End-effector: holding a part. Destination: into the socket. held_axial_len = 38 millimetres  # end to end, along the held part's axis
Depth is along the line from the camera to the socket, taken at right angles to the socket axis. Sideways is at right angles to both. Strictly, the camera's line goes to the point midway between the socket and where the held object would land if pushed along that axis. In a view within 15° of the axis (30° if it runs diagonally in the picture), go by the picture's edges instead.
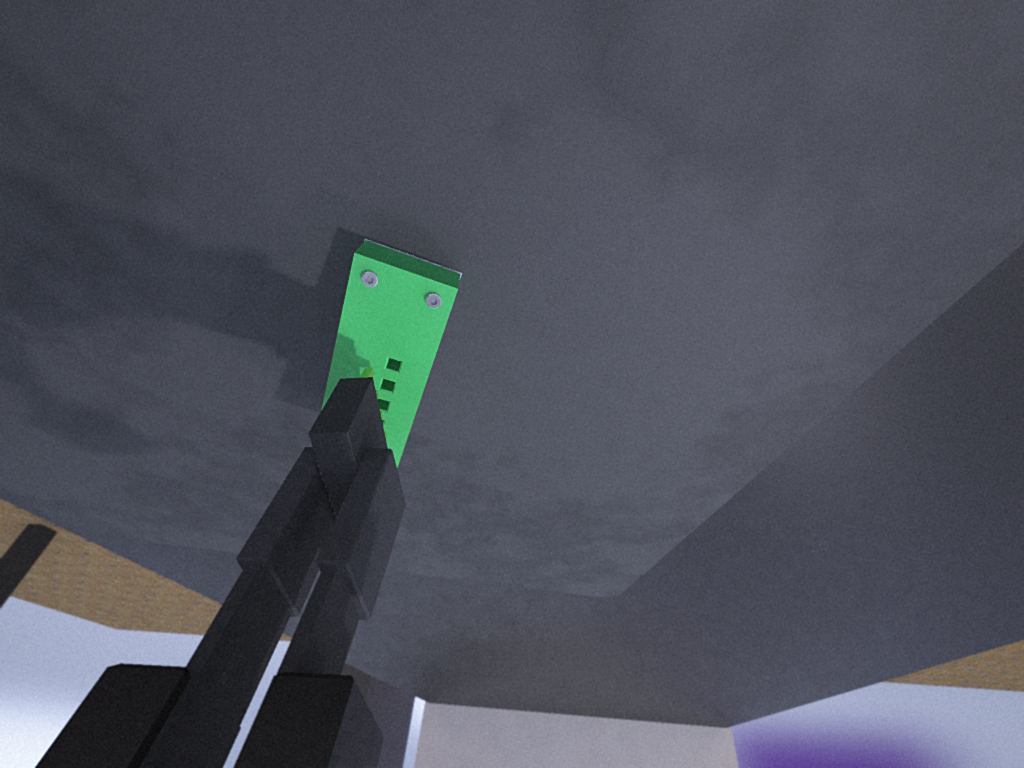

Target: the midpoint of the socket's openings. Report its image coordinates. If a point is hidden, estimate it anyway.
(381,405)
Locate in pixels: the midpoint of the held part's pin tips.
(378,414)
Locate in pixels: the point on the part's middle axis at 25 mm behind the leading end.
(359,465)
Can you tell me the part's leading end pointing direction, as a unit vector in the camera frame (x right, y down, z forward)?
[-0.04, -0.50, 0.87]
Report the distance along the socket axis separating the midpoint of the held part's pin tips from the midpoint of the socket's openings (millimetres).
3.4 mm
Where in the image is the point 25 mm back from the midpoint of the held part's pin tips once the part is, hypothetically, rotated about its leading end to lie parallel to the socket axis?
(360,467)
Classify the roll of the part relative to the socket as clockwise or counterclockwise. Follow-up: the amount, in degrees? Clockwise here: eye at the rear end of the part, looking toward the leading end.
Counterclockwise, 23 degrees
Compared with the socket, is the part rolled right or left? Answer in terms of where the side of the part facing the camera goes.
Left
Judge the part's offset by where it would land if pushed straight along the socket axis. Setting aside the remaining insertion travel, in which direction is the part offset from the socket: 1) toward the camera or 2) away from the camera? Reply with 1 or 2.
2
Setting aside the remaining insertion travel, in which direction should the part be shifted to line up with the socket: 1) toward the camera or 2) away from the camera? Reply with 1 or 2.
1
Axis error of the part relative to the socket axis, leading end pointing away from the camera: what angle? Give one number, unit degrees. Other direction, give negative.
+2
